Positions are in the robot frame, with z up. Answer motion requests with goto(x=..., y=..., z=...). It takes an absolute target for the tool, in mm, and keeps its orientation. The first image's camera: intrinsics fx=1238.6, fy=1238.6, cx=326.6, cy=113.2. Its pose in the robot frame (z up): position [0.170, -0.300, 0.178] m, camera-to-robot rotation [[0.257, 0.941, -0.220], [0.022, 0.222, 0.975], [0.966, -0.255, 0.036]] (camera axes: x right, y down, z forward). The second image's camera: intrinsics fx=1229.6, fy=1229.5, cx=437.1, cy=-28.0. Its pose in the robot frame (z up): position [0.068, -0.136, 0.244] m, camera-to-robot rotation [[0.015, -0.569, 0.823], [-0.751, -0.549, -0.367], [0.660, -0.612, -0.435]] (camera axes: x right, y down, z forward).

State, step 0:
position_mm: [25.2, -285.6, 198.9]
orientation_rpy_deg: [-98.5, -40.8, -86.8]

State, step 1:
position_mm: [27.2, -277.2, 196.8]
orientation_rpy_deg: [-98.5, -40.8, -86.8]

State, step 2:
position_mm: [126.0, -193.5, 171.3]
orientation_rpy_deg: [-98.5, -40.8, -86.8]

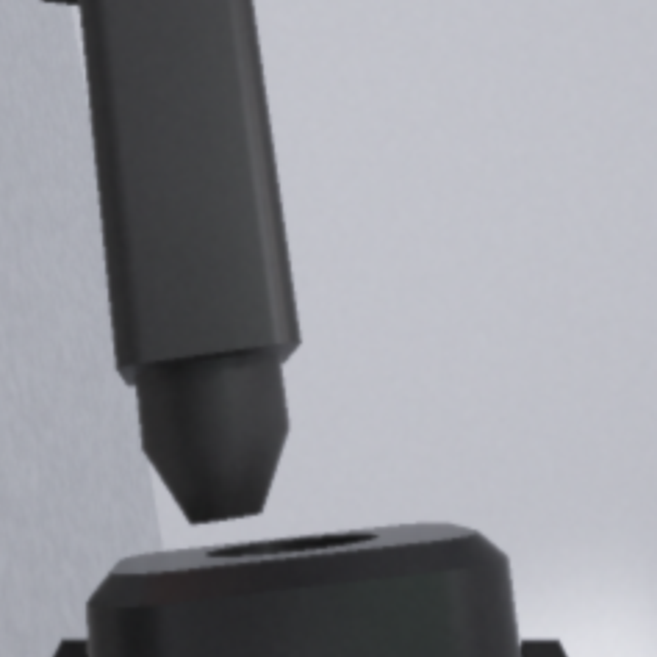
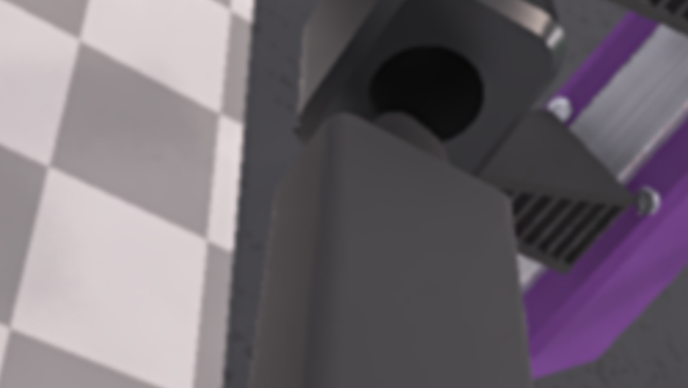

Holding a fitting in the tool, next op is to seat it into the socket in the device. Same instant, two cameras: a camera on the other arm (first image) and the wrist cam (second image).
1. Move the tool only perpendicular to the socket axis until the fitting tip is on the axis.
goto(x=126.8, y=-194.2, z=176.4)
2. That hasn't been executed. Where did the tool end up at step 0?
[25.2, -285.6, 198.9]
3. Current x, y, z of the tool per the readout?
[126.0, -193.5, 171.3]
